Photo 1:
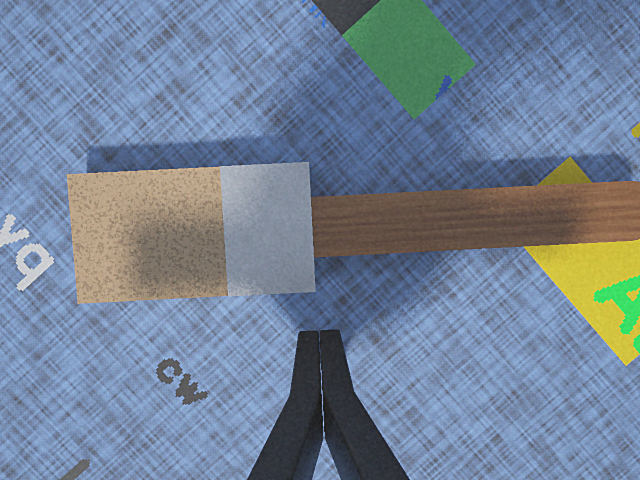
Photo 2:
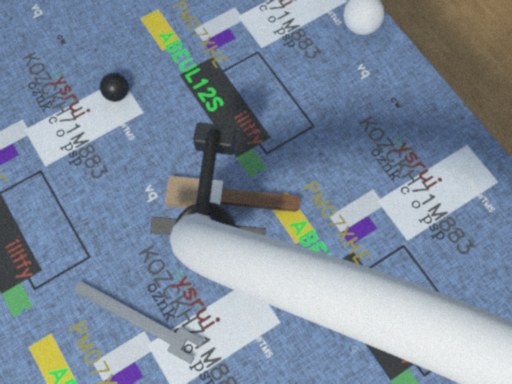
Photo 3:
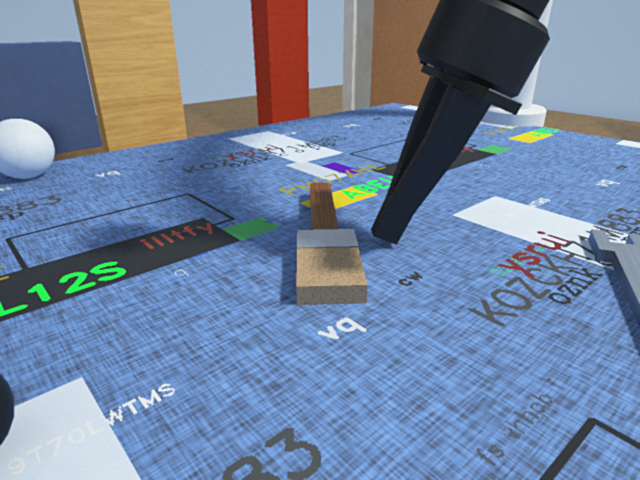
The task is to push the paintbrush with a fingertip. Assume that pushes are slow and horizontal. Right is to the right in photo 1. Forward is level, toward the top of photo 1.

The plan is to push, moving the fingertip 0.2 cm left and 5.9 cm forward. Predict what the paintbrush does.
It slides, and turns clockwise by about 20° (seen from above).

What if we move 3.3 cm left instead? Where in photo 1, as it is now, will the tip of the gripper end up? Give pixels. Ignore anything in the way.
(213, 354)

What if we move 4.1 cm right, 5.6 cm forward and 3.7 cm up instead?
(502, 160)
